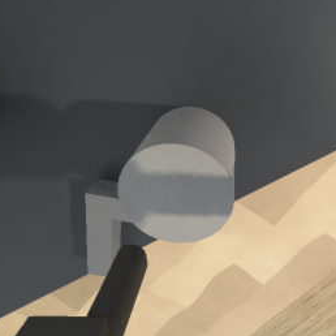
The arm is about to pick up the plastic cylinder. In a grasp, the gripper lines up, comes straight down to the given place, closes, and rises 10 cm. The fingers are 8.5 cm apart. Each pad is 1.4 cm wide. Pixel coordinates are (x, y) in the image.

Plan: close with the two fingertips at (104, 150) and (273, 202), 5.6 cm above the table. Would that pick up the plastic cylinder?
Yes.
